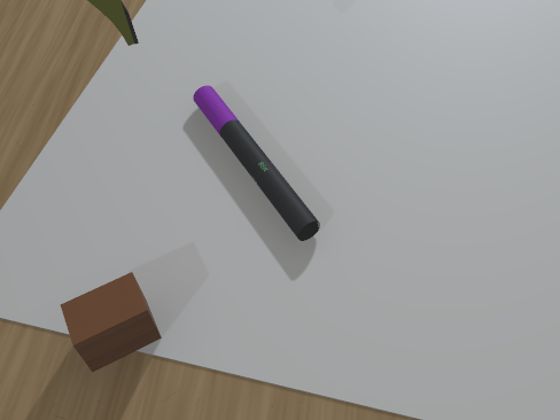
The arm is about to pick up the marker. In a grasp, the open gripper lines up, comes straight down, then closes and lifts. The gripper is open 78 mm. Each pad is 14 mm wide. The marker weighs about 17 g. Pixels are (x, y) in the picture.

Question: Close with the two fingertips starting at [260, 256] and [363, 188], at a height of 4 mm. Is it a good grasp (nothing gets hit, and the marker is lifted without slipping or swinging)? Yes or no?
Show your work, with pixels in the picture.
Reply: Way in: clear.
The fingers overlap it by 12 mm from their tips.
Width at the pads: 15 mm
Once gripped, the pads press on it head-on.
Weight: about 17 g
Center of mass: [251, 156], 65 mm horizontally from the middle of where it's gripped
The pads can hold that.
Answer: Yes
